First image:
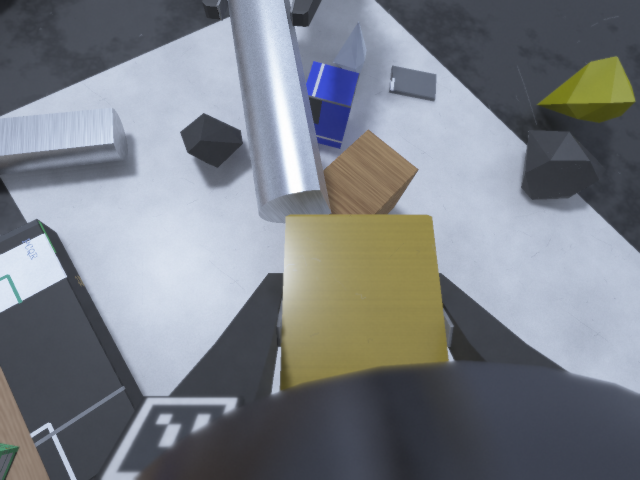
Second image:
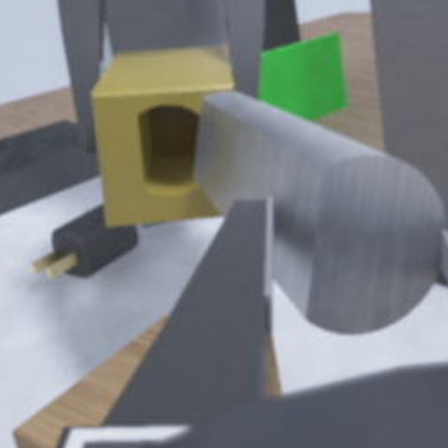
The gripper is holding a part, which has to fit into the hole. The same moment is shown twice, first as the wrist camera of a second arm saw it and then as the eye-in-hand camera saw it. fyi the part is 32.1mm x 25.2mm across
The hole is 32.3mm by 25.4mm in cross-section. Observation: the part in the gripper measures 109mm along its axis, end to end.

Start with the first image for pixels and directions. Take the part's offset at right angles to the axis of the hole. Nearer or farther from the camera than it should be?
nearer

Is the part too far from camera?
No

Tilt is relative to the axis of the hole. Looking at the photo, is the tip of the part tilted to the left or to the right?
To the right.

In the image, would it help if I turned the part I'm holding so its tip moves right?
No

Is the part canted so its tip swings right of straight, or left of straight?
Right

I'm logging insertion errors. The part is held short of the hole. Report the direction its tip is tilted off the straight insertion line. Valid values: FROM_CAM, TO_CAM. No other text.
FROM_CAM

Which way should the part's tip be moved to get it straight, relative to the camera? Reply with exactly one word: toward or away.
toward

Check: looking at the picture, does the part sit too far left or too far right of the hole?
Too far left

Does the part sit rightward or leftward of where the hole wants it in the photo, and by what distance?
Leftward, 19 mm
